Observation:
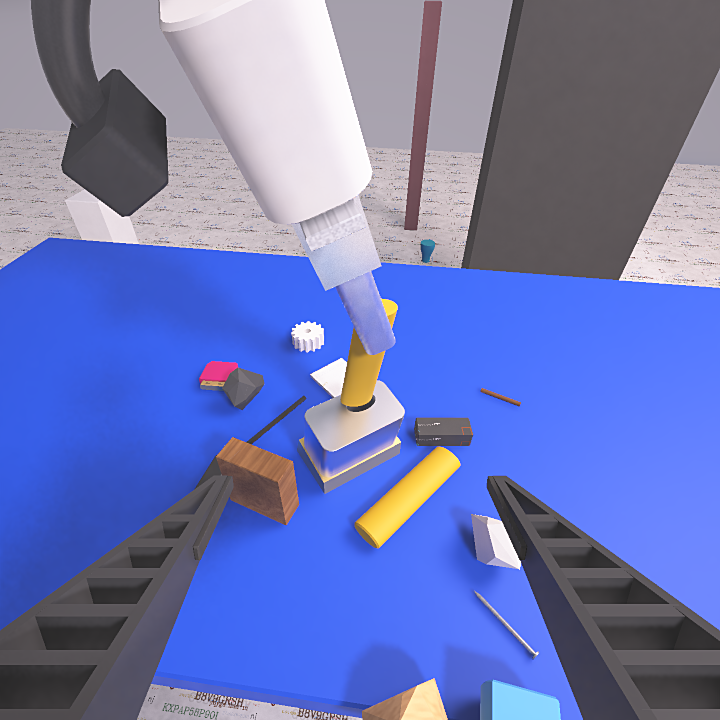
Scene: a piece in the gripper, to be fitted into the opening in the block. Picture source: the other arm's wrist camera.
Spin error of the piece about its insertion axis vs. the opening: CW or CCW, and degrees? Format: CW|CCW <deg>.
CW 14.9
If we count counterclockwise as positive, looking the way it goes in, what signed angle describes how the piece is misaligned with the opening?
-14.9°
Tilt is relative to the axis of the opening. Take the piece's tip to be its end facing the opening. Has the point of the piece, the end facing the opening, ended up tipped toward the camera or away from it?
Away from it
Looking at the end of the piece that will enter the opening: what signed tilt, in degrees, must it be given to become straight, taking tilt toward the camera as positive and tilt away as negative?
2.1°
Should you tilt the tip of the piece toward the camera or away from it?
toward
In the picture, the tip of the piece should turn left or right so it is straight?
right
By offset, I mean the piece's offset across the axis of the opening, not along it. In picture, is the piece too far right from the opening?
No
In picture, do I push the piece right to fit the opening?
Yes
